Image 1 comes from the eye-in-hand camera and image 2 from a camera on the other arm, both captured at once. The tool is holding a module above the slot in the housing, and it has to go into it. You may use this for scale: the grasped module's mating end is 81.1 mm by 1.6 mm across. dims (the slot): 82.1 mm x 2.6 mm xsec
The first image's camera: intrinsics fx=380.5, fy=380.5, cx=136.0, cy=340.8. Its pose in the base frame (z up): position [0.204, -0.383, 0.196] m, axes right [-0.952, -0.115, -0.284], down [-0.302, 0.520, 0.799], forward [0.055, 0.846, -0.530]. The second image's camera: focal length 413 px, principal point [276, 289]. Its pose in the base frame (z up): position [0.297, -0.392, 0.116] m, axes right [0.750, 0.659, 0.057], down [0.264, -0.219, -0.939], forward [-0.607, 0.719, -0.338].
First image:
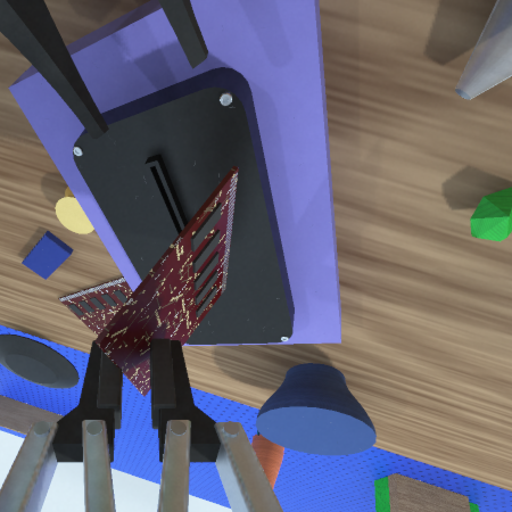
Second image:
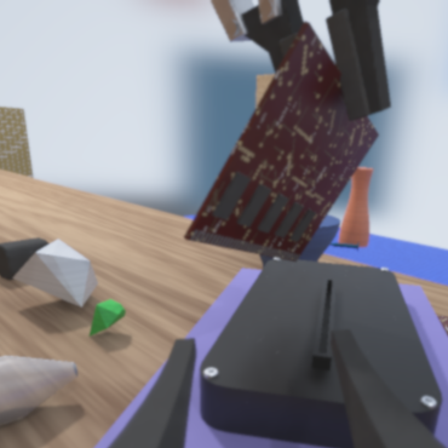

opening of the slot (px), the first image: [184, 241]
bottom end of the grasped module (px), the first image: [229, 242]
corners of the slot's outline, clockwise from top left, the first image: [150, 169], [155, 167], [209, 296], [205, 296]
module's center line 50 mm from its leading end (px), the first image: [153, 341]
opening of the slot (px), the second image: [327, 308]
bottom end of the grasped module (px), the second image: [252, 252]
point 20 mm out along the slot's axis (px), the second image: [331, 264]
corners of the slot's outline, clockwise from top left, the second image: [327, 280], [332, 280], [326, 352], [318, 351]
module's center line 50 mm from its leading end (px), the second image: [324, 135]
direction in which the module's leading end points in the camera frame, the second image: [-0.53, 0.81, 0.24]
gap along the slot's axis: 25.9 mm
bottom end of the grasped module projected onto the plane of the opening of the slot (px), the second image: [250, 314]
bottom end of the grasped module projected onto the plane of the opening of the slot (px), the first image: [238, 202]

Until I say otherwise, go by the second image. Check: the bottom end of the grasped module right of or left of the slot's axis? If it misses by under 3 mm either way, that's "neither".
left

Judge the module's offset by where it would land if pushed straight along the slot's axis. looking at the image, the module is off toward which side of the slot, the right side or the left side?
the left side

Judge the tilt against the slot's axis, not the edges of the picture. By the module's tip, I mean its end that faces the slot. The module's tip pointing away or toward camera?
toward

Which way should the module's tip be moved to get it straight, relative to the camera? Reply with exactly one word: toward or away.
away

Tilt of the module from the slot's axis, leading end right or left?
left

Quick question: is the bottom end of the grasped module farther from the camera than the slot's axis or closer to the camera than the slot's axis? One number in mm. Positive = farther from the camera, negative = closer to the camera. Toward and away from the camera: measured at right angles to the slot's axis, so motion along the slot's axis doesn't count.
-12.5

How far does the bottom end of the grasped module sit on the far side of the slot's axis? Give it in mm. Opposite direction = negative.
-12.5

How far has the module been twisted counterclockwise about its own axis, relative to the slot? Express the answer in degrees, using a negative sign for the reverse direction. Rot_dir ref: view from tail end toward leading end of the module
-24

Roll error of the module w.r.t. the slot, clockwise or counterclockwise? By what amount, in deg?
clockwise, 24 degrees

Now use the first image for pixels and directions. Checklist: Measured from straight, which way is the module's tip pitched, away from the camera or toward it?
The tip is pitched 21° toward the camera.

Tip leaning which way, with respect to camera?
Toward the camera.

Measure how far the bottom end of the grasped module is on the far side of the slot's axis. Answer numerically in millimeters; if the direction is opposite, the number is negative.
-28.6

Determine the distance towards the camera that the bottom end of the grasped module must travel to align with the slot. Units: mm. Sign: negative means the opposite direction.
-28.6

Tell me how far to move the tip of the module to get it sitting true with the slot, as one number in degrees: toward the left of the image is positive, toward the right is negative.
20°

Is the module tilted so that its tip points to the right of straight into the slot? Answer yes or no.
yes
